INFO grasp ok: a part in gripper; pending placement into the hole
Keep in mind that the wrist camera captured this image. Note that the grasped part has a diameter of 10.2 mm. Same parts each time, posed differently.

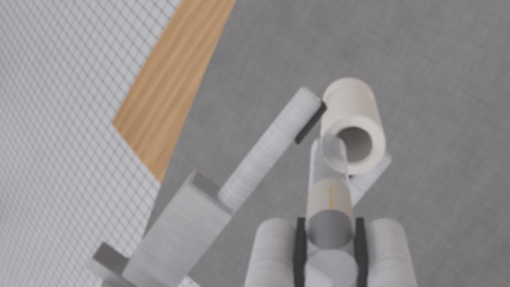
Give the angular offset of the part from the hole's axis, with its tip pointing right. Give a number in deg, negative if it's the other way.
-1

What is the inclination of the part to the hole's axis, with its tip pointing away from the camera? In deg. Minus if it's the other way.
1
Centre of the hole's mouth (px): x=353, y=145
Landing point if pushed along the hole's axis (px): x=328, y=148
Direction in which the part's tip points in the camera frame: [-0.04, -0.33, 0.94]
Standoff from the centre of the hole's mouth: 0.08 cm

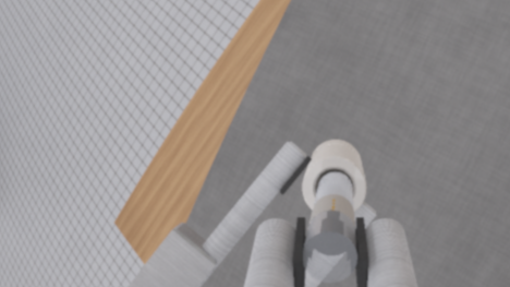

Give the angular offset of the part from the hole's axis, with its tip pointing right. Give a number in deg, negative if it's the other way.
0

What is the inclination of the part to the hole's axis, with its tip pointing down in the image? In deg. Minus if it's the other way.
0
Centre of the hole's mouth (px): x=334, y=188
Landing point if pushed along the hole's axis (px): x=335, y=188
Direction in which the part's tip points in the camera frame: [0.00, -0.10, 1.00]

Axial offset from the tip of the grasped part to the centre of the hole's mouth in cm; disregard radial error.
Hard to tell when looking along the axis: probably 0.00 to 0.90 cm. A side view would help.

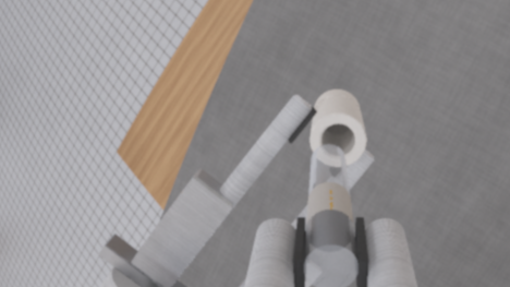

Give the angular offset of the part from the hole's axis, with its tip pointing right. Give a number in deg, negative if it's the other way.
-1

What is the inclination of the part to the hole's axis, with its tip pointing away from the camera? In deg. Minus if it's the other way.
0
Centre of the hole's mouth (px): x=338, y=140
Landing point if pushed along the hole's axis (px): x=328, y=136
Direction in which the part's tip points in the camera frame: [-0.04, -0.27, 0.96]
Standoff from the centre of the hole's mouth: 2.38 cm

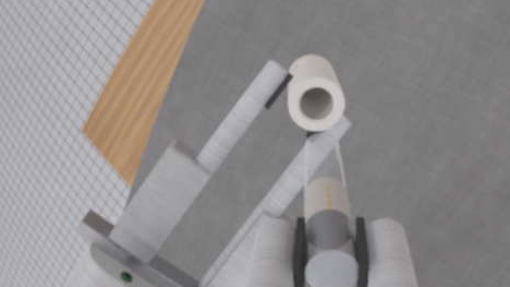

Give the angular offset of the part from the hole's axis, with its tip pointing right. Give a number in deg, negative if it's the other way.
2

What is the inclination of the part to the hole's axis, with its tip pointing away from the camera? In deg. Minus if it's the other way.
-2
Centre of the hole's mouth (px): x=316, y=104
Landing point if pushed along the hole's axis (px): x=316, y=119
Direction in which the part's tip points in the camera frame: [-0.07, -0.35, 0.93]
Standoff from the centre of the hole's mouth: 2.66 cm

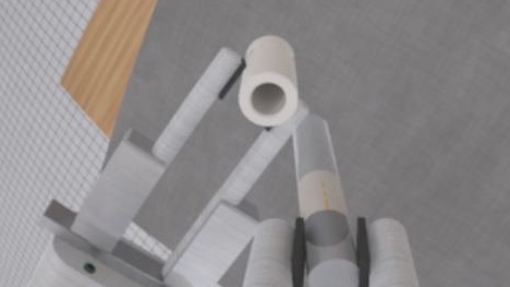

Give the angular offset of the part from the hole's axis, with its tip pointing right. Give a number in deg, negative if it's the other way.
-1

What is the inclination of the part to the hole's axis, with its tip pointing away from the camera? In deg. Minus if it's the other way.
-1
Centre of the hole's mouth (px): x=268, y=99
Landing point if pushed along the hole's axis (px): x=305, y=98
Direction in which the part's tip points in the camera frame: [-0.13, -0.46, 0.88]
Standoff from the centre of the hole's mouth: 2.15 cm

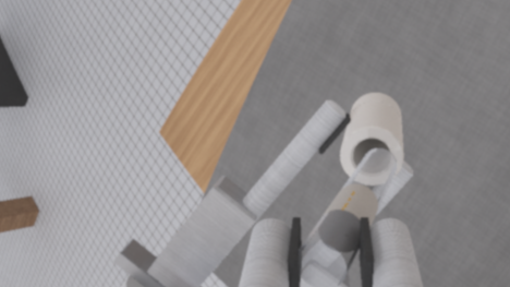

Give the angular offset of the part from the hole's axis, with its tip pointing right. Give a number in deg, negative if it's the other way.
10

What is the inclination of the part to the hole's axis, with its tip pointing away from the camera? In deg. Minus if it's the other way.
3
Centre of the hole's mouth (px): x=371, y=156
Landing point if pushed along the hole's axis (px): x=380, y=157
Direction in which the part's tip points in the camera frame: [0.25, -0.25, 0.94]
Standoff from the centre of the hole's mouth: 0.51 cm
